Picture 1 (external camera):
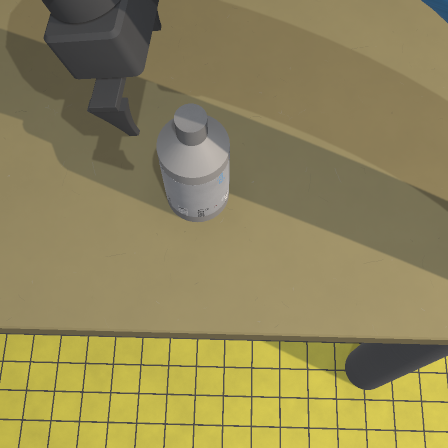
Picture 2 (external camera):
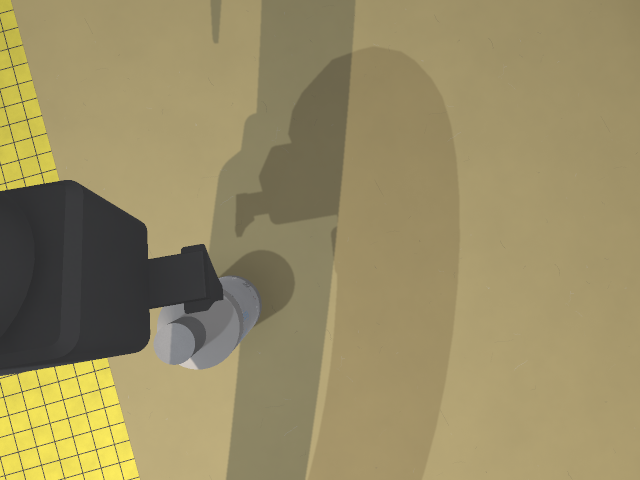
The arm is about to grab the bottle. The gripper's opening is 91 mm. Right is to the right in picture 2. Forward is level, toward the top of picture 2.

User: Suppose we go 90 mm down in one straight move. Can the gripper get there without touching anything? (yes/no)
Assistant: yes
